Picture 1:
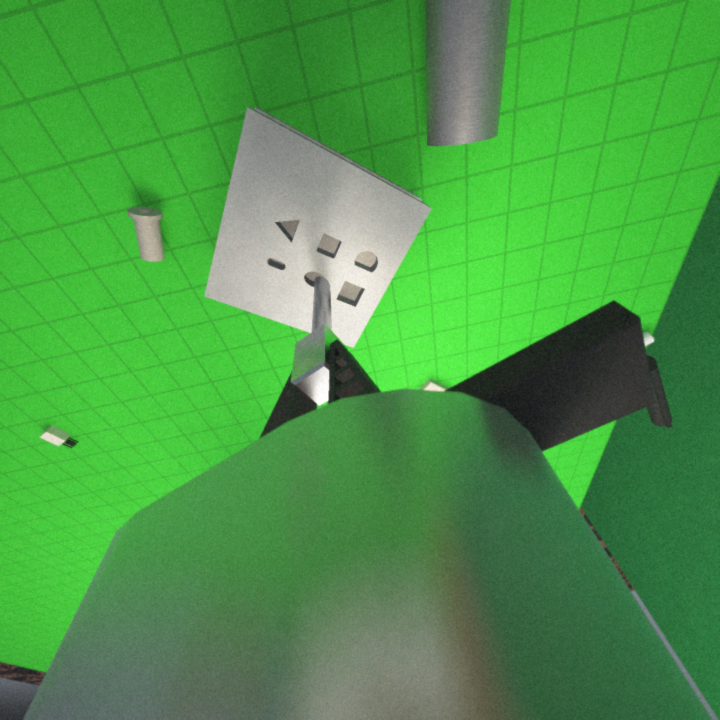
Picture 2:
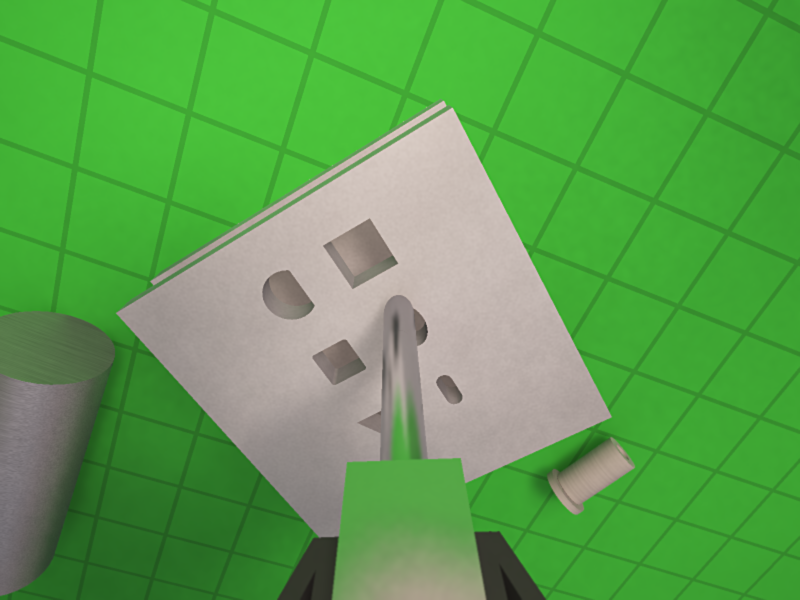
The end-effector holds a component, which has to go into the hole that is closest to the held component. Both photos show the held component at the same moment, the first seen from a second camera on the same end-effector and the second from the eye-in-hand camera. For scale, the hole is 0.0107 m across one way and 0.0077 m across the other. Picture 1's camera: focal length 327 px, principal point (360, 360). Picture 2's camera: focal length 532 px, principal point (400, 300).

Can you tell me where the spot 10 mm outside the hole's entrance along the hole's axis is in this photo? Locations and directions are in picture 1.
(314, 288)
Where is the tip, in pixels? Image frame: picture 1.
(322, 284)
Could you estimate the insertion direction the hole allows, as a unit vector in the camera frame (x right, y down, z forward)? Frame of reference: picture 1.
[-0.09, -0.61, 0.79]
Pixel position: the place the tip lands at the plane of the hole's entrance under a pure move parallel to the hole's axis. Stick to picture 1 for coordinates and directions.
(322, 283)
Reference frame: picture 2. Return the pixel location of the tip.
(398, 314)
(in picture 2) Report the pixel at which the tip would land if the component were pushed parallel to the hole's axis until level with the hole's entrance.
(398, 311)
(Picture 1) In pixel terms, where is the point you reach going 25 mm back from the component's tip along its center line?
(322, 309)
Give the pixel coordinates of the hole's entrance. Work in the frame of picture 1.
(314, 279)
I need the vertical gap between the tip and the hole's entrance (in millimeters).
1.1
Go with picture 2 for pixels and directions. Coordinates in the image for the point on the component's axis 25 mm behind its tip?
(401, 380)
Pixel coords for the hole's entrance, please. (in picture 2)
(407, 326)
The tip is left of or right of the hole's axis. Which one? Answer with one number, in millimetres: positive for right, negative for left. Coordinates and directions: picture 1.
+3.7
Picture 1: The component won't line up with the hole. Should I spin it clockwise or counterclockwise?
Spin it 29° counterclockwise.
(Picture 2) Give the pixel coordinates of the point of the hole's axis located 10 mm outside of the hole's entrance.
(409, 349)
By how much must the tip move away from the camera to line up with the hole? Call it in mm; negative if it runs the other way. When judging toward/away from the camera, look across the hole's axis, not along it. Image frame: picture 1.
-1.4
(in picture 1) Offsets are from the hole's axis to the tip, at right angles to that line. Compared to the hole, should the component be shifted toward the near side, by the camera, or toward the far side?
Toward the near side, 1.4 mm.
